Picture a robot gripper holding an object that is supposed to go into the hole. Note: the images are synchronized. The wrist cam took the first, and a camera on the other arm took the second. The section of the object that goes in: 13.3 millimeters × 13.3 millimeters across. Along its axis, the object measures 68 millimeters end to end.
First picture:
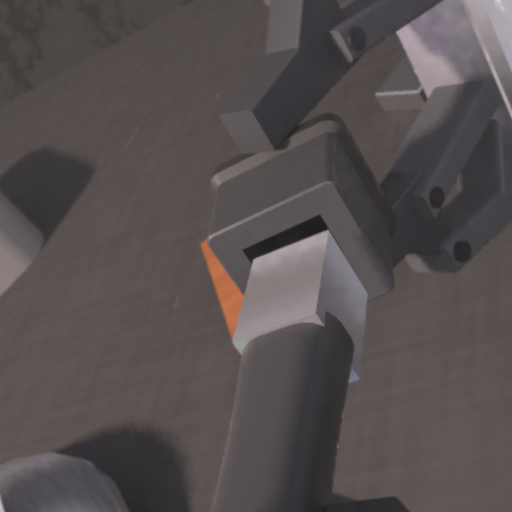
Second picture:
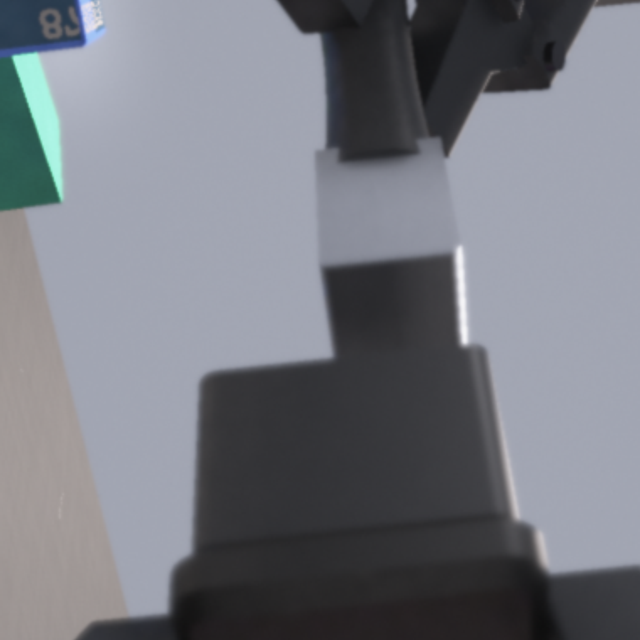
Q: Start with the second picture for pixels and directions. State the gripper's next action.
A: Swing the object's back end 5.7° to the near side, pivoting on its tip. Shift the object 0.0049 m left and 0.0049 m to the far side. Then push it straight in.

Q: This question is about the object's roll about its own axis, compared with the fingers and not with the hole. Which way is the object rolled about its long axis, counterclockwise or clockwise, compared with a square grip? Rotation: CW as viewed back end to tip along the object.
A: counterclockwise
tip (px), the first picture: [311, 274]
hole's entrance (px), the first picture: [301, 265]
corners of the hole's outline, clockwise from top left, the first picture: [241, 249], [320, 214], [360, 280], [284, 312]
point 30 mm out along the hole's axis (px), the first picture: [297, 379]
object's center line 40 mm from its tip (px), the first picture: [278, 467]
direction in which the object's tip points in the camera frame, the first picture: [0.14, -0.64, 0.76]
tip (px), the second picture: [395, 312]
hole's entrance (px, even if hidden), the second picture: [355, 447]
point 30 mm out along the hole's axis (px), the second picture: [340, 236]
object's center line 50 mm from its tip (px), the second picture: [368, 69]
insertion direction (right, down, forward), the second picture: [0.07, 0.70, -0.71]
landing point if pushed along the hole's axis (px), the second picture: [406, 407]
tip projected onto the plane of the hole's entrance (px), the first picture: [312, 232]
